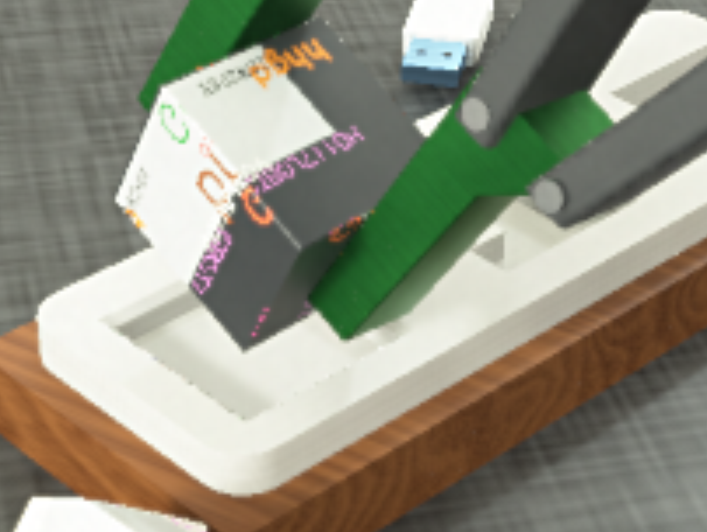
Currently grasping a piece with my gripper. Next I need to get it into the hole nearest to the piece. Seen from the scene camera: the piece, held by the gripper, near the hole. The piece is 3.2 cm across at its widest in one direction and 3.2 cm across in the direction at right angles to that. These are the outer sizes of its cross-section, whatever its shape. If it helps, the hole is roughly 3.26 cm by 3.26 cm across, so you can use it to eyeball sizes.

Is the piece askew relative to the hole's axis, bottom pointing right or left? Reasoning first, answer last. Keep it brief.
Bottom at x=254, y=235
20 mm back along its center line: x=295, y=157
If it were straight, that would be at x=252, y=122
The difference has a component of 42.0 px right
At about 6.76 px/mm, that's 42.0 / 6.76 = 6.2 mm
Its top leans asin(6.2 / 20) = 18° that way, so its bottom points left
So: left
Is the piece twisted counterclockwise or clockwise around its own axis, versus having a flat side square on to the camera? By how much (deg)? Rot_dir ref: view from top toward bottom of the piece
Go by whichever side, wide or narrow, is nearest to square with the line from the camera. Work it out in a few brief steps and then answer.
Across its bottom, its midline runs from x=191, y=160 to x=319, y=311
Square to the camera, that would run from x=162, y=186 to x=345, y=283
So it's rolled about 28° clockwise
So: 28° clockwise
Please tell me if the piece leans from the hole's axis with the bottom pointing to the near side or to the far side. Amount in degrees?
20° to the far side
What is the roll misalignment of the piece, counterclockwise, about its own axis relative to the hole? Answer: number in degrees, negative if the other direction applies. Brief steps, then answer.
Across its bottom, its midline runs from x=191, y=160 to x=319, y=311
Matched to the hole, that would run from x=193, y=159 to x=316, y=313
So it's rolled about 2° counterclockwise
So: 2
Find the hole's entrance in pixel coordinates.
x=256, y=324
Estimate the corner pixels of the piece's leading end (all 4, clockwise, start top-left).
x=112, y=198, x=265, y=125, x=391, y=271, x=243, y=354
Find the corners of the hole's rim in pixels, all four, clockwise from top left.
x=112, y=320, x=265, y=244, x=400, y=328, x=246, y=413
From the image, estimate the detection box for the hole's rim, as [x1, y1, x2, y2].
[112, 244, 400, 413]
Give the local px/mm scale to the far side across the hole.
3.6
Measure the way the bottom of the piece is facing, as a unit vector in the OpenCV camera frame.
[-0.36, 0.50, 0.78]
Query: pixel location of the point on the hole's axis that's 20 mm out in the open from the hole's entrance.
x=254, y=219
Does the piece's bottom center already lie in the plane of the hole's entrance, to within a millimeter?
no
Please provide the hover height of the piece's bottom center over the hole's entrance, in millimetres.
17.1
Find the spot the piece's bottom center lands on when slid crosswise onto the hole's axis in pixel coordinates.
x=255, y=234
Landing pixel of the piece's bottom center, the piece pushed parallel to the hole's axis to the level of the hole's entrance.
x=256, y=325
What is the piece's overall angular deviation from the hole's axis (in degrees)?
27
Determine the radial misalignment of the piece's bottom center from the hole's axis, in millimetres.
0.2
